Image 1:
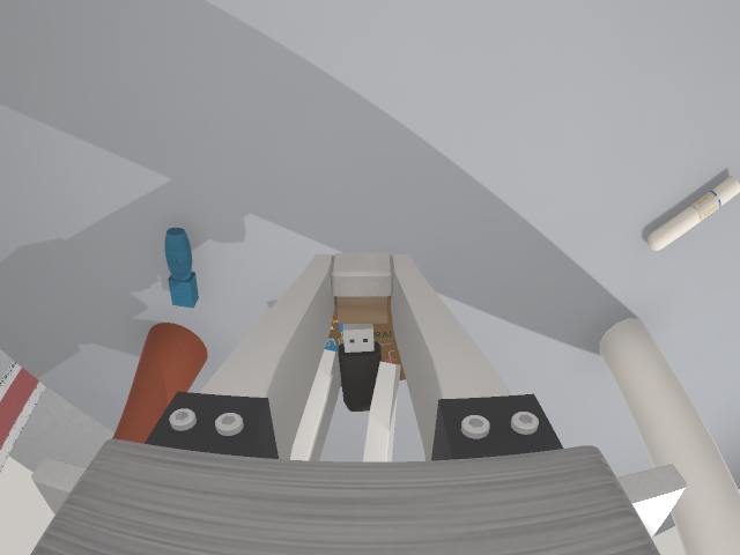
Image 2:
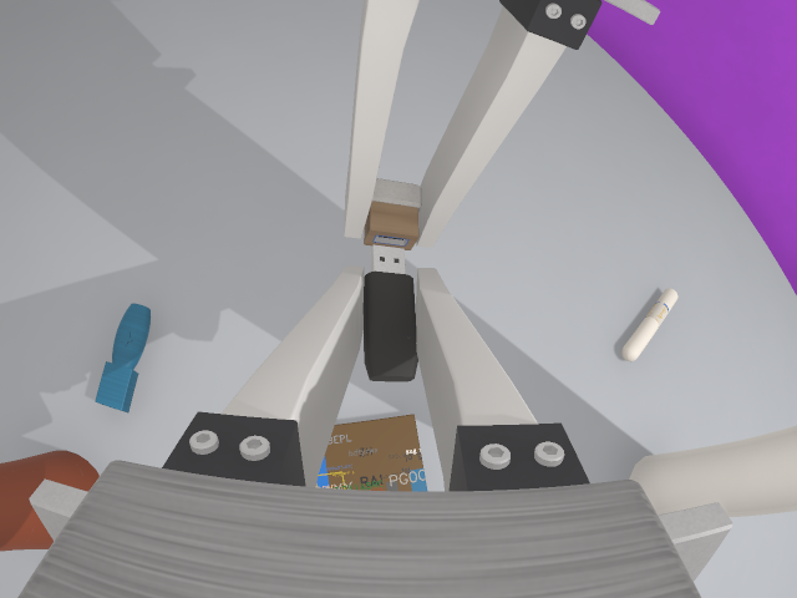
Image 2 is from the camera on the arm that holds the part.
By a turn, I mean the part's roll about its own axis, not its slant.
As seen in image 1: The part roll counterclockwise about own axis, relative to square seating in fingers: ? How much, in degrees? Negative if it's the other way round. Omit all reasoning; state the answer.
18
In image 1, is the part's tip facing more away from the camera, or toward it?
toward
